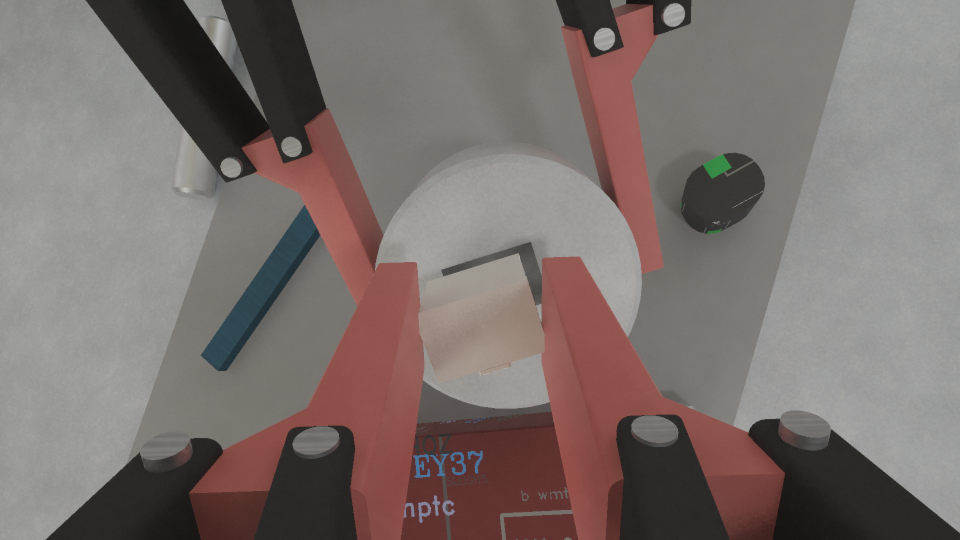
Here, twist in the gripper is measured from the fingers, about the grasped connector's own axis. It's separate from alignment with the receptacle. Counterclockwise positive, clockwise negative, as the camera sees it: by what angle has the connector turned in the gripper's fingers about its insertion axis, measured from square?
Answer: 16°
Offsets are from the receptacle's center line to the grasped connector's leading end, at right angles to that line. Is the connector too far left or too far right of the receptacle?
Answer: left
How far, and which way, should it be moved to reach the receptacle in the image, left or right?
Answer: 3 mm right
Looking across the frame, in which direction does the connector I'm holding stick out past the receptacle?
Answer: To the left.
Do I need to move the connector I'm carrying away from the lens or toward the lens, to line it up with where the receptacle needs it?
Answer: I need to move it toward the lens.
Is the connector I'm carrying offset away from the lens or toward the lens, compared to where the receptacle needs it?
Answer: It's offset away from the lens.
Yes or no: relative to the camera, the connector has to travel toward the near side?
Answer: Yes
